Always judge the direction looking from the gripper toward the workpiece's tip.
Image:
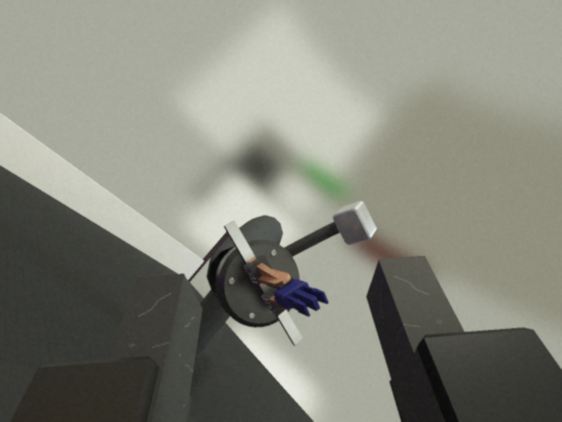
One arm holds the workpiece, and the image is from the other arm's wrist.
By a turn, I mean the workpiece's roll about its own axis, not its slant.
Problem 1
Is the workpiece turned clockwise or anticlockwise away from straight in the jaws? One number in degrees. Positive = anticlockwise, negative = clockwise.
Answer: 5.4
